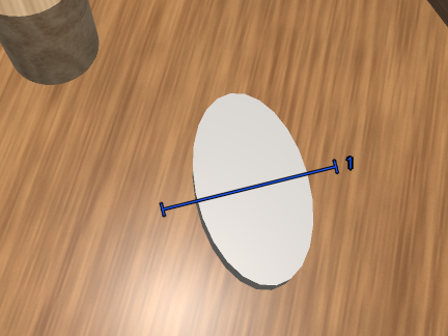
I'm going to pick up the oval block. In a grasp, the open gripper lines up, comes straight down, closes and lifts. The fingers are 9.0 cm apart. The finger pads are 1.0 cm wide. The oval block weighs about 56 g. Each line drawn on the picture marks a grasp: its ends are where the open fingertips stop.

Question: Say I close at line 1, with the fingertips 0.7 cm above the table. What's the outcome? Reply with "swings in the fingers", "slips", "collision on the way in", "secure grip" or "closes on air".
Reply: secure grip
